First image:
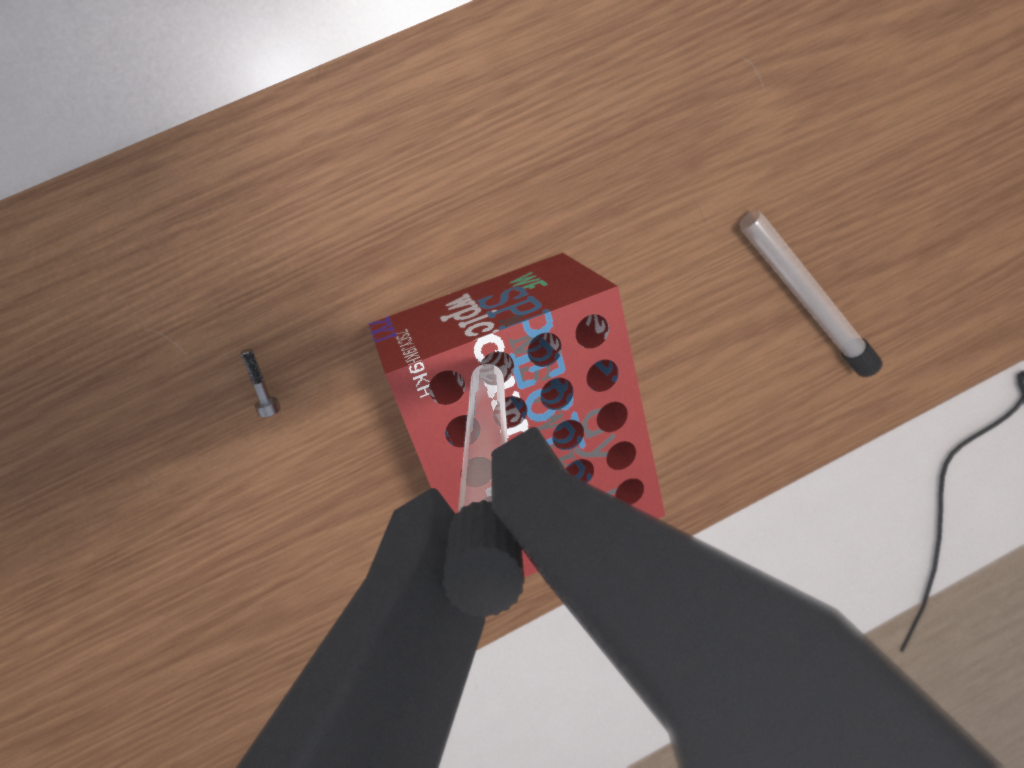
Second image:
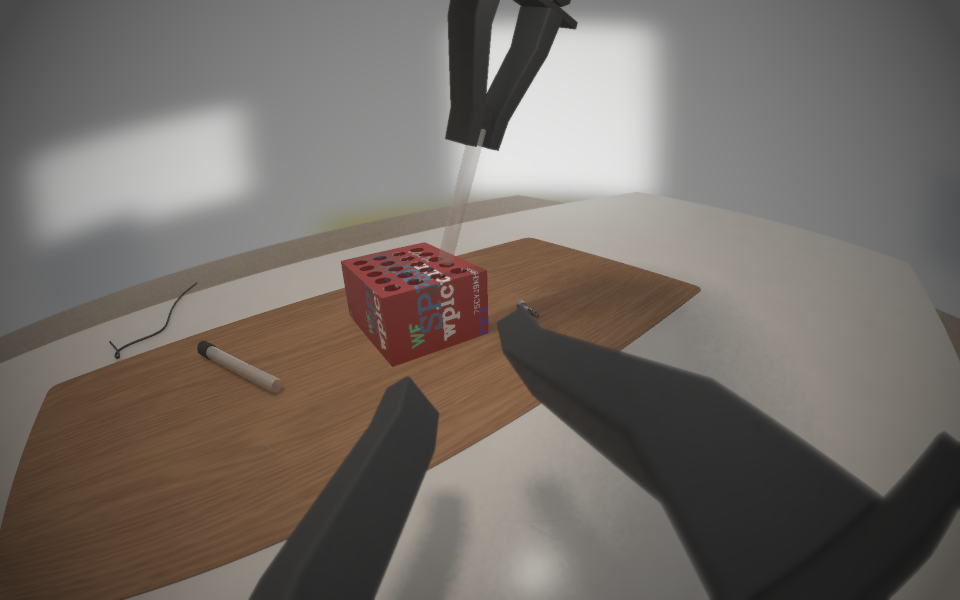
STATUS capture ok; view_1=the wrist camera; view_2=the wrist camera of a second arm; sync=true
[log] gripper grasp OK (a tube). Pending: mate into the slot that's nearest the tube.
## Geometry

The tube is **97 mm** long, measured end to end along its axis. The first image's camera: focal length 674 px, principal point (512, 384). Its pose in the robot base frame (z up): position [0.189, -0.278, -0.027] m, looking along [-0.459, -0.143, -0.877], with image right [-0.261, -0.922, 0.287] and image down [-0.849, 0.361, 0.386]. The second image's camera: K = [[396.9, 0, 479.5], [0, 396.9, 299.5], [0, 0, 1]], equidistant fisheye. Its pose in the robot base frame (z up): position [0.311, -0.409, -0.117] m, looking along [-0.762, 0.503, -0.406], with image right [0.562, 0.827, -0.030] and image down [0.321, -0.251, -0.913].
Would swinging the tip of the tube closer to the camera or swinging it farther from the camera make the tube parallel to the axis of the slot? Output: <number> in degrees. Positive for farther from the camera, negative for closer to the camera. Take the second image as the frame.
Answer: -3
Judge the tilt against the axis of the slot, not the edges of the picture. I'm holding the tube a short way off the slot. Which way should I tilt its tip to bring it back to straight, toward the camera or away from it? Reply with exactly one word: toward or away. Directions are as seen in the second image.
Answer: toward
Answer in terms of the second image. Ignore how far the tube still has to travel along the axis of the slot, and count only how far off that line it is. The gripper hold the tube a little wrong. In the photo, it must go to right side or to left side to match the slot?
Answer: Left side
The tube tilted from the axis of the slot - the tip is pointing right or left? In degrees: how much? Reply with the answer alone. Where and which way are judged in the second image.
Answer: 16° left
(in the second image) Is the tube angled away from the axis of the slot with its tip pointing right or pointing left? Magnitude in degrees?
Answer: 16° left
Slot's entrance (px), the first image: (496, 368)
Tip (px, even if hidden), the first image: (487, 378)
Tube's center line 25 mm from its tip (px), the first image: (486, 408)
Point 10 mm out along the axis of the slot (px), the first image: (506, 381)
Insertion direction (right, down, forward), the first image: [-0.29, -0.39, 0.88]
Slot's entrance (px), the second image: (437, 276)
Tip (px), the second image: (444, 262)
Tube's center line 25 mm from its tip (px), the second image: (454, 224)
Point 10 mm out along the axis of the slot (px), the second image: (436, 260)
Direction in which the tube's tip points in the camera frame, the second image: [-0.25, 0.87, 0.42]
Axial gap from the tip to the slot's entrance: 0.9 cm
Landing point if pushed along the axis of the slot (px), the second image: (445, 275)
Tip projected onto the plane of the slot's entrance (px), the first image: (479, 367)
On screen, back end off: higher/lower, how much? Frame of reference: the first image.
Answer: Higher, 6°
